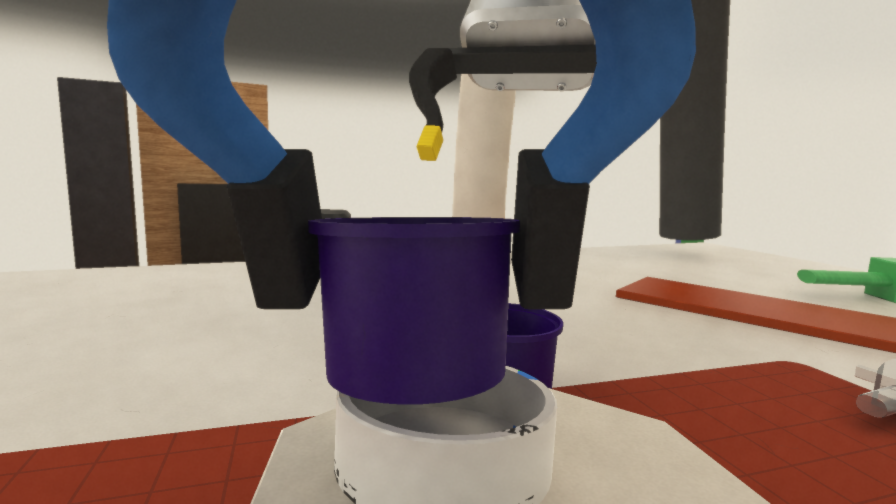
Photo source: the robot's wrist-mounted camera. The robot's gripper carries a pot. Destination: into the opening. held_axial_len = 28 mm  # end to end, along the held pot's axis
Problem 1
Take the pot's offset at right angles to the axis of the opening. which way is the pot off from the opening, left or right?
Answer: left
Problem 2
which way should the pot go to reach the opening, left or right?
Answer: right
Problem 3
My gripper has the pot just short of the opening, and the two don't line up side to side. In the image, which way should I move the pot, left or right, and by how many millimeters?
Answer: Right, 5.9 mm
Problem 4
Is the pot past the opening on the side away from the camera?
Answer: Yes
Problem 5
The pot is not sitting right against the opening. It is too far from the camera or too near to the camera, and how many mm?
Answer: Too far from the camera, by 2.2 mm.
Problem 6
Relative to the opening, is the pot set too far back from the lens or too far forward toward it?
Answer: Too far back from the lens, 2.2 mm.
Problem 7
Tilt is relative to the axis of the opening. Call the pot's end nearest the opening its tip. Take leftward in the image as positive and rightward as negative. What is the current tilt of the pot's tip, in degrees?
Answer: -3.1°
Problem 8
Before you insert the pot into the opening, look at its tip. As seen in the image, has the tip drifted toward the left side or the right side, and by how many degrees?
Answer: The right side, 3.1 degrees
